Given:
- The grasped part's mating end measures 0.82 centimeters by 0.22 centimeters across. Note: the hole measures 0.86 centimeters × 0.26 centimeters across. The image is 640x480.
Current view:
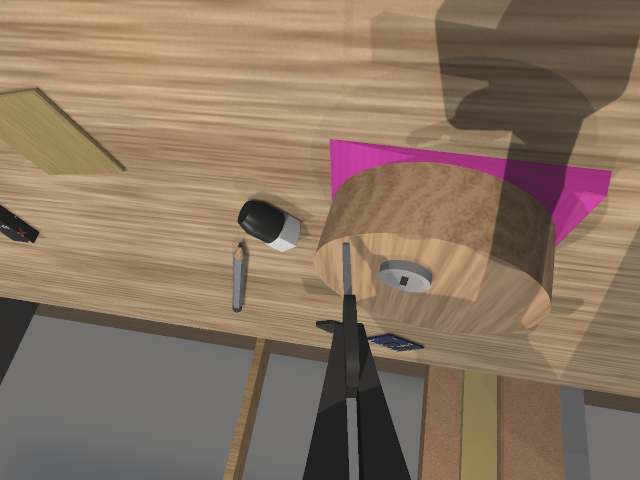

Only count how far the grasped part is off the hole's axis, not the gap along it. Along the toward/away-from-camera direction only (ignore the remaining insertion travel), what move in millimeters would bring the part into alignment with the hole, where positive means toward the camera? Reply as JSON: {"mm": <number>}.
{"mm": -24}
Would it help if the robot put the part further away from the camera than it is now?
Yes
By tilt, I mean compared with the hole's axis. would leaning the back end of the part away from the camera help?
yes
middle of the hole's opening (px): x=403, y=281
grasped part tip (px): x=345, y=244
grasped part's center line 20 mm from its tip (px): x=347, y=297
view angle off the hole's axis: 67.4 degrees
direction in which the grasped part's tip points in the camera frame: [0.00, -0.80, 0.60]
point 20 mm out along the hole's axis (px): x=392, y=331
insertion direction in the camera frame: [0.28, -0.86, 0.42]
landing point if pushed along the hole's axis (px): x=347, y=237
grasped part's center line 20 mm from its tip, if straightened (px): x=329, y=300
